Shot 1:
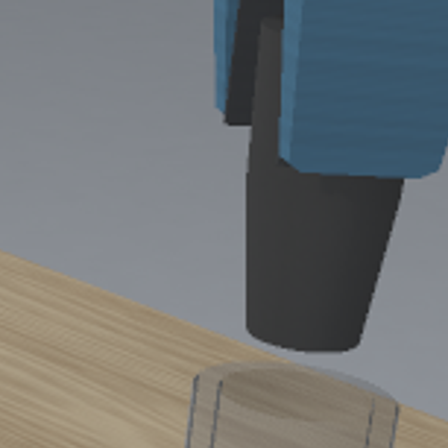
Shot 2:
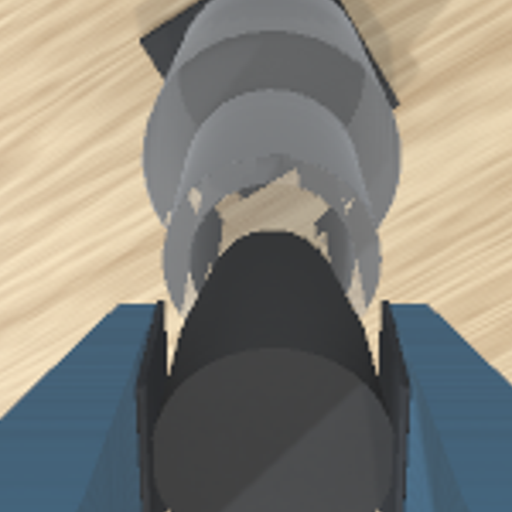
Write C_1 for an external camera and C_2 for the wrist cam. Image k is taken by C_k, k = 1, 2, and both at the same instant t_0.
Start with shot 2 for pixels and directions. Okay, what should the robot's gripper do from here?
It's lined up and straight, so guide it straight in.
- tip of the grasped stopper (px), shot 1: (303, 334)
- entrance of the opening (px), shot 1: (296, 394)
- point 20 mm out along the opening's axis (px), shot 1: (320, 225)
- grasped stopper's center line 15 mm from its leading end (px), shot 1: (321, 206)
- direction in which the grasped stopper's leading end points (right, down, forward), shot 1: [-0.11, 0.92, 0.37]
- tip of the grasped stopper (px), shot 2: (272, 289)
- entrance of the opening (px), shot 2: (272, 263)
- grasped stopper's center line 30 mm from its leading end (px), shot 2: (273, 431)
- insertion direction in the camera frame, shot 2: [0.00, -0.38, 0.93]
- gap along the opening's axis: 7.2 mm
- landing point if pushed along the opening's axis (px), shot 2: (272, 265)
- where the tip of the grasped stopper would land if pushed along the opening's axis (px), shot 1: (294, 394)
